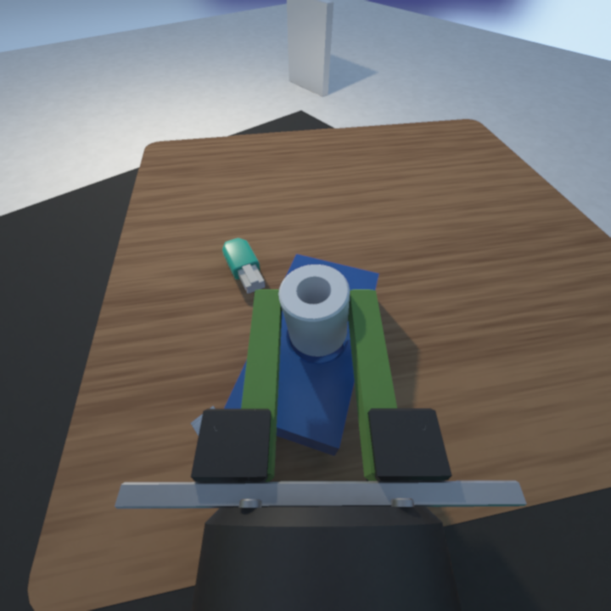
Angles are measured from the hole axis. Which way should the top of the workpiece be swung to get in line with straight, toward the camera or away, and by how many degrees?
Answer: Away from the camera, 2°
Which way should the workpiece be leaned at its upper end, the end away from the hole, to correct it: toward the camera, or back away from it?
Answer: Back away from it
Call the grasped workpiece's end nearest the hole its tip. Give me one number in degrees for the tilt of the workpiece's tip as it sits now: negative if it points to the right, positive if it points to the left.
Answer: -6°
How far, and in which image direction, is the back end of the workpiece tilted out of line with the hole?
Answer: 6° to the left
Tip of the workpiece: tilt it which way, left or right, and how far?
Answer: 6° to the left
